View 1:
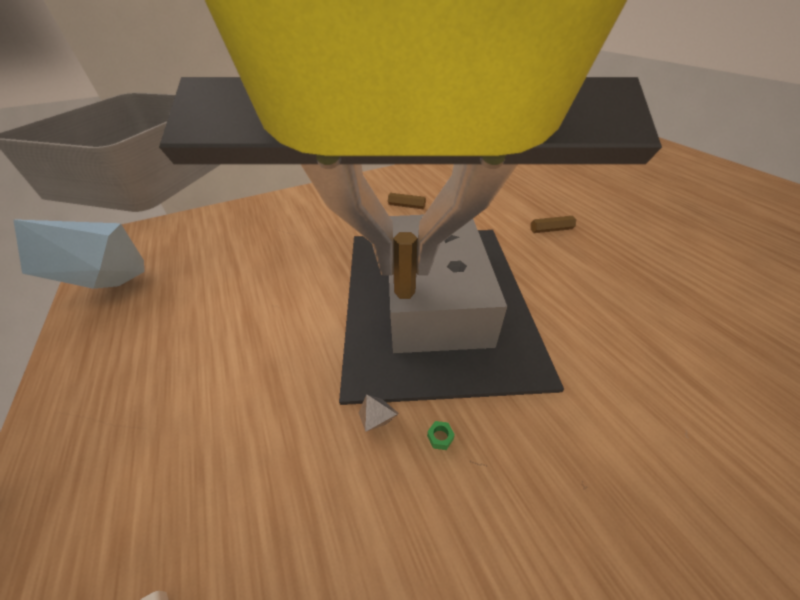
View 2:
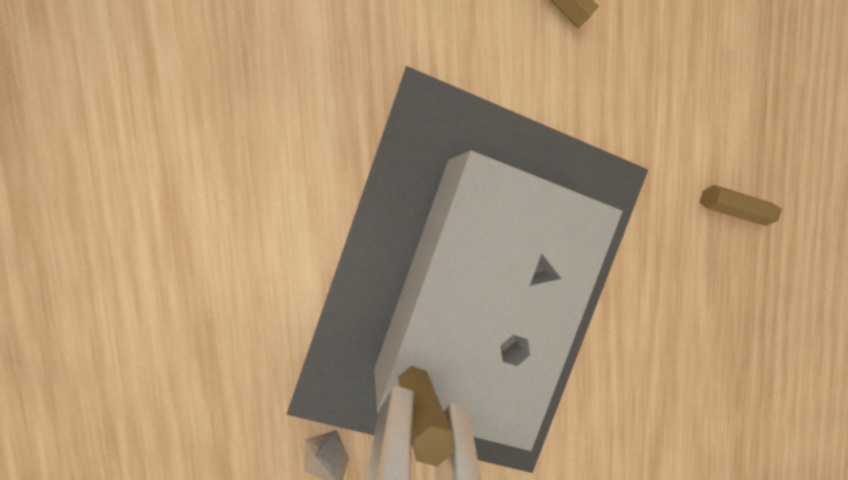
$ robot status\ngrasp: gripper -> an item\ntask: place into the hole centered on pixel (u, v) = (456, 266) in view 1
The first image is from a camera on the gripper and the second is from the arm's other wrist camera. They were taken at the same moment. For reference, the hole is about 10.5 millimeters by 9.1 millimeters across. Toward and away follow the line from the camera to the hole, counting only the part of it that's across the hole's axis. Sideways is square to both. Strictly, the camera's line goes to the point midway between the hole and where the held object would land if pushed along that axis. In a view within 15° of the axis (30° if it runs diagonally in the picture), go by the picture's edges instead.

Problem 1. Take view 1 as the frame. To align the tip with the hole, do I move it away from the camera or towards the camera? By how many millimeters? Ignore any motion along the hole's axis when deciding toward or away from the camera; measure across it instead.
away, 21.5 mm
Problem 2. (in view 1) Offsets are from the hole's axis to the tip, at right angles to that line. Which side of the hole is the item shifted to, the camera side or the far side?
The camera side, 21.5 mm.
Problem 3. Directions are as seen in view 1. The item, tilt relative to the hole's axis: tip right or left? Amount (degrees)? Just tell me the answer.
left, 1°
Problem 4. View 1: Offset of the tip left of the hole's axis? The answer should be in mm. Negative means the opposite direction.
+24.5
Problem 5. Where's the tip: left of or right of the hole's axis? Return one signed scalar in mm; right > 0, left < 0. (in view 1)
-24.5
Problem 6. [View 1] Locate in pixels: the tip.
(404, 292)
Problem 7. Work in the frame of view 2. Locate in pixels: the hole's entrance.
(515, 350)
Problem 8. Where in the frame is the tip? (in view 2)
(413, 381)
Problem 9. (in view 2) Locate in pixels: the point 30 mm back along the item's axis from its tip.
(433, 445)
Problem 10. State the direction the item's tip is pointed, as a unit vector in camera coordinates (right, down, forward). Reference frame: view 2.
[-0.18, -0.12, 0.98]
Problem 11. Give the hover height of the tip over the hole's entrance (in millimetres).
0.3 mm
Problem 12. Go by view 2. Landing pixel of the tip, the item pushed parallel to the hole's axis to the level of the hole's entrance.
(413, 380)
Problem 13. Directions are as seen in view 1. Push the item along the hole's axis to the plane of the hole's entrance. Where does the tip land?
(404, 293)
